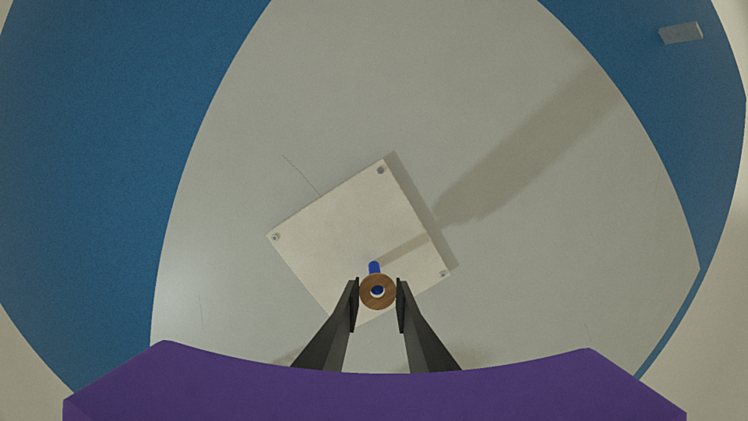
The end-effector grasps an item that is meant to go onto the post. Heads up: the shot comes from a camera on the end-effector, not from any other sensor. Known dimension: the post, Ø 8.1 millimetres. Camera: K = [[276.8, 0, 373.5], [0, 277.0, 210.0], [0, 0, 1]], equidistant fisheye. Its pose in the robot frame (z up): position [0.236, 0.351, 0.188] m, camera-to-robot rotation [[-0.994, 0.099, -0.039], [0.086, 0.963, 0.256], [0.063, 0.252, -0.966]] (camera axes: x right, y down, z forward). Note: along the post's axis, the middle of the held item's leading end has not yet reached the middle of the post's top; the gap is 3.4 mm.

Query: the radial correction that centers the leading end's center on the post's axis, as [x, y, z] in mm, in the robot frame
[-0.1, 1.3, 0.0]
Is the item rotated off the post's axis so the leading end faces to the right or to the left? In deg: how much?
3° left
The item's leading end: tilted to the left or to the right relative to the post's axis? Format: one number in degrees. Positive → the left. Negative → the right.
3
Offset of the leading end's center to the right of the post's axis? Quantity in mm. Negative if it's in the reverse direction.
-0.1
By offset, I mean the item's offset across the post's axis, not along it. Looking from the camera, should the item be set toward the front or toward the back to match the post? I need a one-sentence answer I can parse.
It should be set toward the back.
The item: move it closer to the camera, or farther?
Farther
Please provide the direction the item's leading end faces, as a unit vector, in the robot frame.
[0.05, 0.29, -0.96]
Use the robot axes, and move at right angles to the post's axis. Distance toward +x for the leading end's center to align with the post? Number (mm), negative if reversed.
-0.1
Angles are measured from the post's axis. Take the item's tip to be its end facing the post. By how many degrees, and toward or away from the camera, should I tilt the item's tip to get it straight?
17 degrees, toward the camera.
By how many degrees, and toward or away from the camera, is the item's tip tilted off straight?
17 degrees, away from the camera.
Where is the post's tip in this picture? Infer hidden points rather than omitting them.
(377, 289)
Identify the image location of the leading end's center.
(377, 290)
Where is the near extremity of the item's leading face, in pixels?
(374, 272)
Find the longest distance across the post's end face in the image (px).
13
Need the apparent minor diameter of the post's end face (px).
11
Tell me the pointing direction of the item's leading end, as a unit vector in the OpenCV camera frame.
[-0.08, 0.05, 1.00]
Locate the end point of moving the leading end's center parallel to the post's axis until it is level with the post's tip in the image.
(376, 287)
